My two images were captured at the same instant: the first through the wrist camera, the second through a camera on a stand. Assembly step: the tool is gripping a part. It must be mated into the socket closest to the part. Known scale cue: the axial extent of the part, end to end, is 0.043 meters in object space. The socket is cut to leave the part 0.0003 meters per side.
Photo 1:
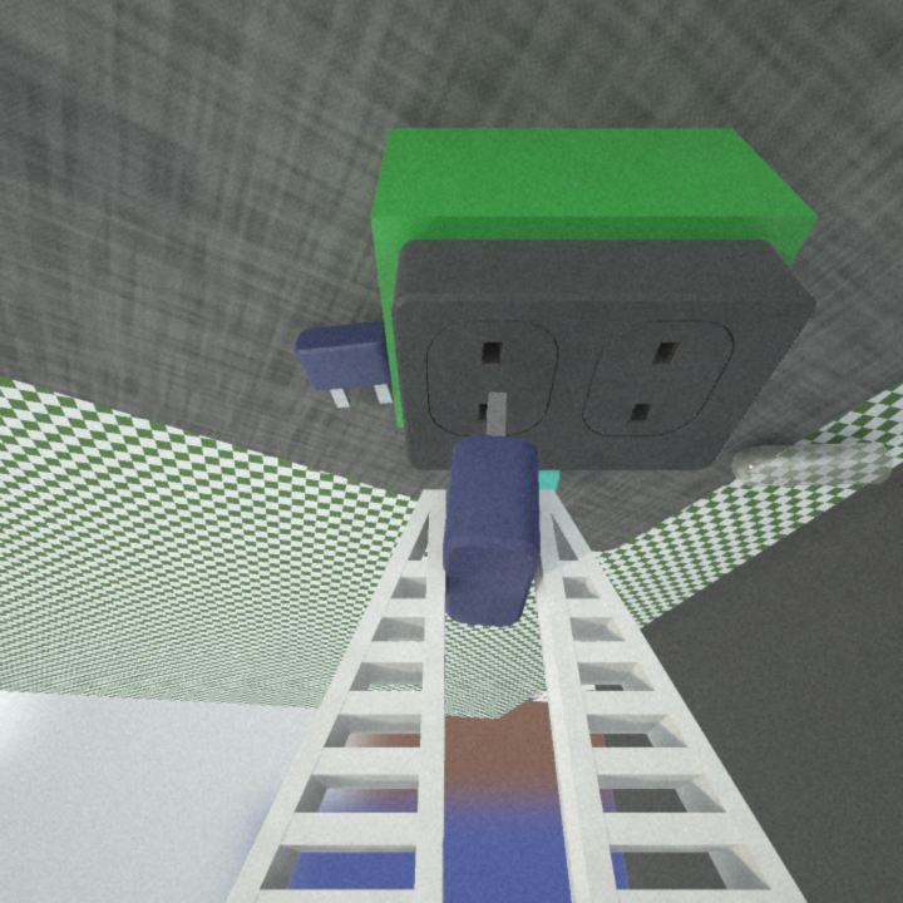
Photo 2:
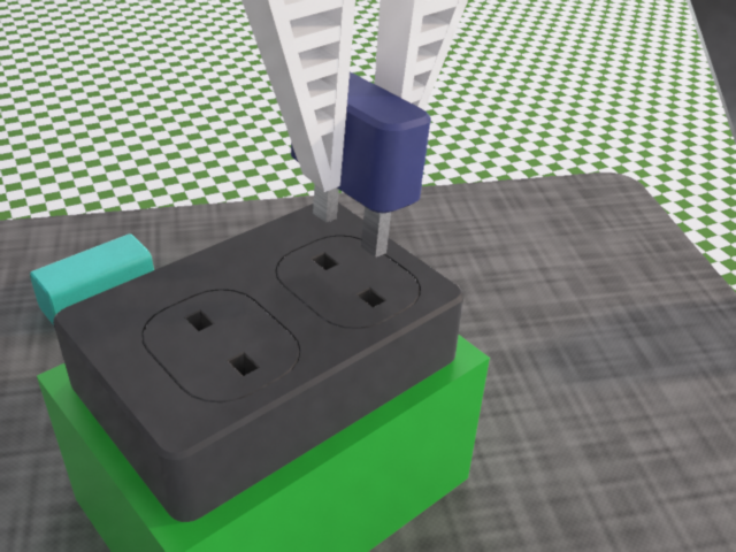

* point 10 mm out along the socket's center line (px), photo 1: [492, 412]
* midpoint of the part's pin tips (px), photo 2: [348, 234]
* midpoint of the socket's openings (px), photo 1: [490, 385]
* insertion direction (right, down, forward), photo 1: [0.00, -0.78, 0.63]
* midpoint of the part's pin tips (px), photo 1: [493, 430]
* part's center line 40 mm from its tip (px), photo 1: [486, 580]
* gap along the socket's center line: 16 mm
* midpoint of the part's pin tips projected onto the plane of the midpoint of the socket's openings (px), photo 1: [490, 385]
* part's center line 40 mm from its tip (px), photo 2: [359, 102]
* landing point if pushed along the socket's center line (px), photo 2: [347, 278]
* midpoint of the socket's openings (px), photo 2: [347, 278]
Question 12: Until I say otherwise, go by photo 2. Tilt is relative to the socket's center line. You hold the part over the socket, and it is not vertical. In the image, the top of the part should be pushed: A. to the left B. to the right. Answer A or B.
A
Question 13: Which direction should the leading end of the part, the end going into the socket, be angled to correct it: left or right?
right
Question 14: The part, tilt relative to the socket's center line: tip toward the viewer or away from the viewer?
toward
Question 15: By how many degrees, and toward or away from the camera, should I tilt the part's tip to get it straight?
4 degrees, away from the camera.
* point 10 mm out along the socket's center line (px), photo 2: [348, 251]
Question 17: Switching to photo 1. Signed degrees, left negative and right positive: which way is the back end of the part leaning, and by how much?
-5°
